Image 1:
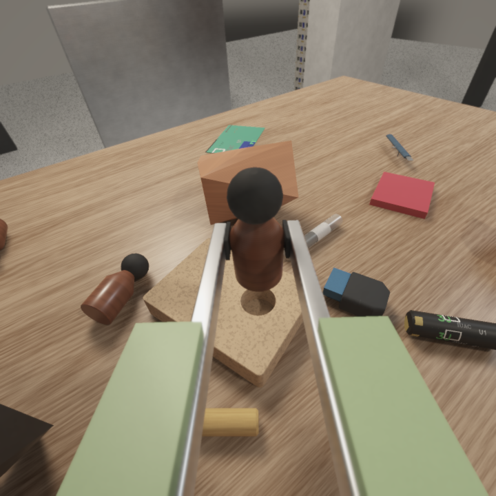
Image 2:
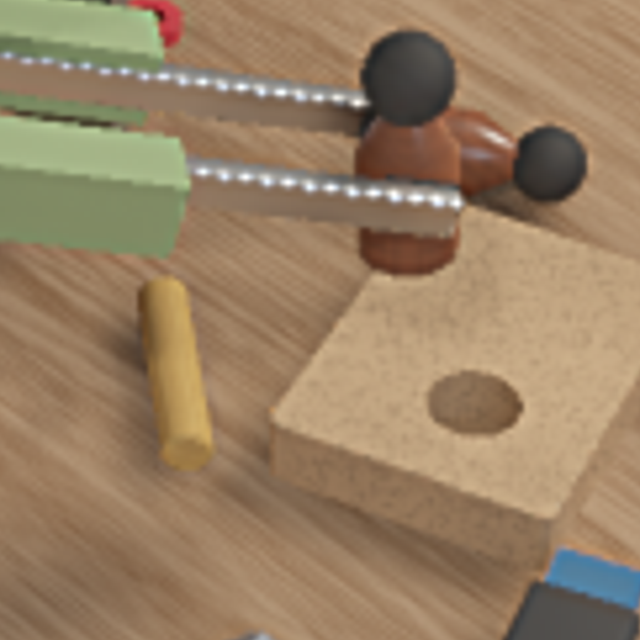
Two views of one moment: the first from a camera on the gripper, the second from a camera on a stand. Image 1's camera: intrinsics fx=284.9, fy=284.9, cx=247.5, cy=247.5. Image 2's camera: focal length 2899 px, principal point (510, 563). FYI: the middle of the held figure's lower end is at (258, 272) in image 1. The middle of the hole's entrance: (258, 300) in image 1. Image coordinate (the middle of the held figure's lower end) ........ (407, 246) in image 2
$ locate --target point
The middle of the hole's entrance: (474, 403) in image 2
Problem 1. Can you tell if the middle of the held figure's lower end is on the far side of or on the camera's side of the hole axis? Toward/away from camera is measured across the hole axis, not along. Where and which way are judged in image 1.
Camera's side
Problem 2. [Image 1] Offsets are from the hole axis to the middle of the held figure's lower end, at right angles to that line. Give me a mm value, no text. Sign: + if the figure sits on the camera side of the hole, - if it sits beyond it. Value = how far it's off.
17.8
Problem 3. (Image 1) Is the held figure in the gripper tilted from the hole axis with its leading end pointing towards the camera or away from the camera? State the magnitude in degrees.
Away, 3°
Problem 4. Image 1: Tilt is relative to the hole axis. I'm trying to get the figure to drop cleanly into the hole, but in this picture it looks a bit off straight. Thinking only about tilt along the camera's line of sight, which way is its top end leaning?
Toward the camera
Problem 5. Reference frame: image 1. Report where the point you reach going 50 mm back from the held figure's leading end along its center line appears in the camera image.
(253, 178)
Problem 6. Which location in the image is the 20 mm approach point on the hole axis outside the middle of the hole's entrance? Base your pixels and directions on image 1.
(257, 279)
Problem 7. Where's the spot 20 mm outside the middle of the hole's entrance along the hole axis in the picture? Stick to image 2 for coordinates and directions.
(480, 335)
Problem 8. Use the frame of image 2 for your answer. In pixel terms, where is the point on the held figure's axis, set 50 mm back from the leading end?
(408, 47)
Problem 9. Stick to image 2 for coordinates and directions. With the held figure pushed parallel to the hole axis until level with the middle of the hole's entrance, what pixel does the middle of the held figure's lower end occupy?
(395, 412)
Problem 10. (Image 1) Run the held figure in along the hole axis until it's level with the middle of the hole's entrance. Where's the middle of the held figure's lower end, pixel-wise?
(260, 326)
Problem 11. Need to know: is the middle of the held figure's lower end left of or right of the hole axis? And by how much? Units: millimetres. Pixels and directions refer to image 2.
Left, 17.0 mm
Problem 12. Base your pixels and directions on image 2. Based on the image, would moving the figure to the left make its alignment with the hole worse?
Yes
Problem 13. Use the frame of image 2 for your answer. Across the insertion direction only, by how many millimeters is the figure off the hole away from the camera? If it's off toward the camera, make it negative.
-5.2 mm
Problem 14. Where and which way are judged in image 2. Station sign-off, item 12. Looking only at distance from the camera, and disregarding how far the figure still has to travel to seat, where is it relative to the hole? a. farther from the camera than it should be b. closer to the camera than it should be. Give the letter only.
b
